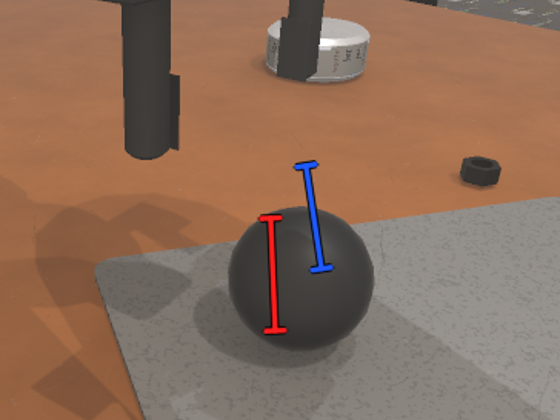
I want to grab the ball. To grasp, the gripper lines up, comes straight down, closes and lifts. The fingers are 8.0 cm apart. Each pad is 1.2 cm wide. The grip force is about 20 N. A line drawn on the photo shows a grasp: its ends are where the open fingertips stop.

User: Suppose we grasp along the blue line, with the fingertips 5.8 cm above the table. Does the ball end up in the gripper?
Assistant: No
